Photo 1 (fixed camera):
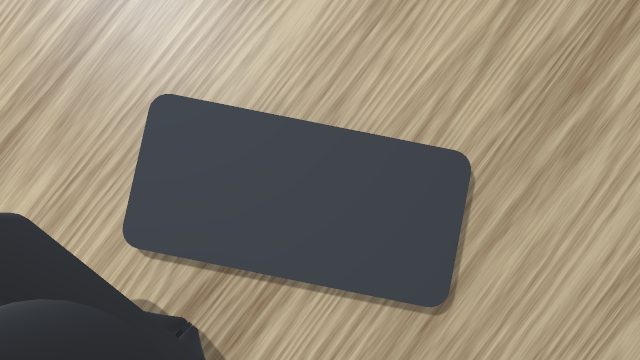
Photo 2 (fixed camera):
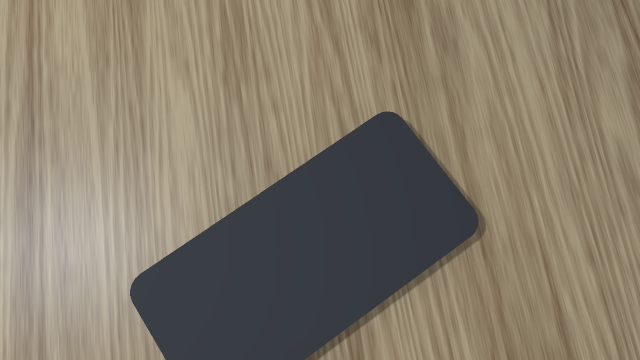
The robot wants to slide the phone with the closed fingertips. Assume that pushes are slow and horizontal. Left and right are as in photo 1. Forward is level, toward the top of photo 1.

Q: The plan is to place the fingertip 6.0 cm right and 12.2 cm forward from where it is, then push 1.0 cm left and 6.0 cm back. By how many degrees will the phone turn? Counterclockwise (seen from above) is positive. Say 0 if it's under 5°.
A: 0
